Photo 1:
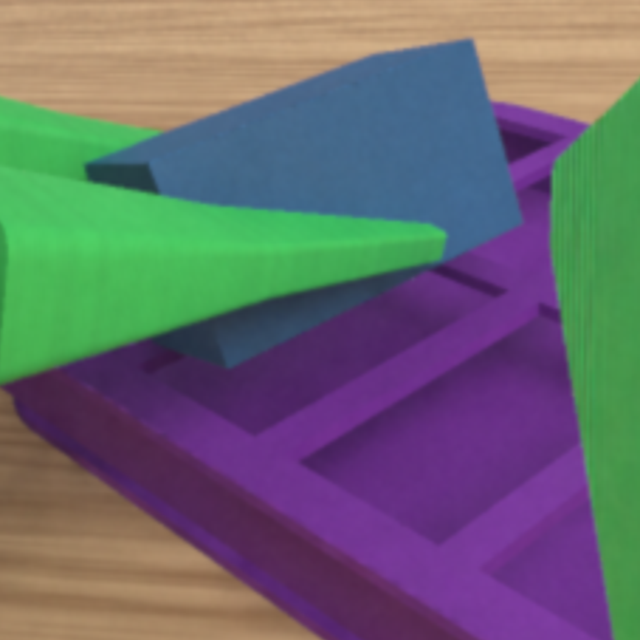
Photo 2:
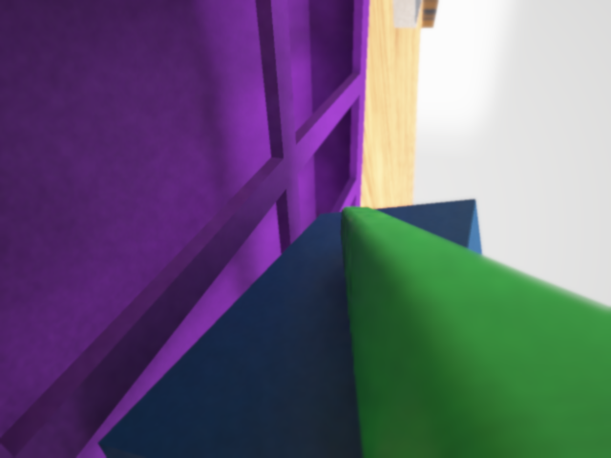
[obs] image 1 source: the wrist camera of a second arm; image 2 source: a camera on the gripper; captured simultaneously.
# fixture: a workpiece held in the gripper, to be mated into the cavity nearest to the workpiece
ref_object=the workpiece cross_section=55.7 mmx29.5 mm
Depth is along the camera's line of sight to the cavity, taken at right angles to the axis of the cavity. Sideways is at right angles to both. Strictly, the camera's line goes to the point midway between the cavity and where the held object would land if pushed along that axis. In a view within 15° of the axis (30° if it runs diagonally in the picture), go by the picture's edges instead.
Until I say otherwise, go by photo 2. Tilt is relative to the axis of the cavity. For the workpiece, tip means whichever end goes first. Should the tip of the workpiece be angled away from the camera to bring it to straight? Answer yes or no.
no
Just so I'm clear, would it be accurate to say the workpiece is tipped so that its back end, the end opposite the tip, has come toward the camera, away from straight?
Yes
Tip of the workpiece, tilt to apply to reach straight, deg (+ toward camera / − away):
15.6°
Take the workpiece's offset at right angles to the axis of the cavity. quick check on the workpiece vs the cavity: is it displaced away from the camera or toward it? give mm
away from the camera, 2.3 mm
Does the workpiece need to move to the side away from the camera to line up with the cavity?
No
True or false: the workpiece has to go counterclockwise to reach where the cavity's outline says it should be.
True.
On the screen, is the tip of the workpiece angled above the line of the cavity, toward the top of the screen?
No
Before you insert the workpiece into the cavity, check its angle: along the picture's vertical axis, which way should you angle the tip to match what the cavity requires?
Up
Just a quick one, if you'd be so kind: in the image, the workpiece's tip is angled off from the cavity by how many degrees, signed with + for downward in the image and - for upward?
+7.7°
